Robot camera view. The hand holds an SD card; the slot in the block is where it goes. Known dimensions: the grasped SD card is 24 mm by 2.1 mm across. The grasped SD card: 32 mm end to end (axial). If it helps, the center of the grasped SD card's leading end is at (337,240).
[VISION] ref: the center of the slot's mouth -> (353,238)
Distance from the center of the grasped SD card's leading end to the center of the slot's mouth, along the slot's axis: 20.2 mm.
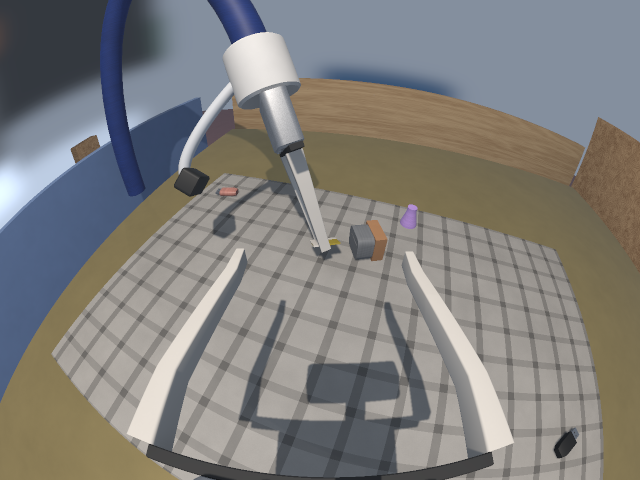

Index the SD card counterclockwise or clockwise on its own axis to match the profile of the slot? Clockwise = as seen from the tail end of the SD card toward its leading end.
Clockwise
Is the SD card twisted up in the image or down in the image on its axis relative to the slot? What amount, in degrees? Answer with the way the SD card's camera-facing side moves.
26° up
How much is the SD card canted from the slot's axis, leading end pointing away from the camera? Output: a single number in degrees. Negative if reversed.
3
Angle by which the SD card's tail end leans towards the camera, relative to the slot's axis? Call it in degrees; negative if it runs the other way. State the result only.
3
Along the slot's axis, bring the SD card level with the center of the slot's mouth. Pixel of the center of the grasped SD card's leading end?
(353,239)
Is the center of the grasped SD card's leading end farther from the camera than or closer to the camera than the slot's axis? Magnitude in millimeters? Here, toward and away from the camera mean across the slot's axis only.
Can't tell exactly from this view: probably between 8 mm closer and 12 mm farther. I'd look again from closer, or from another side.
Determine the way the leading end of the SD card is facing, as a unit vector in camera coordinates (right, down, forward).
[0.97, -0.11, 0.20]
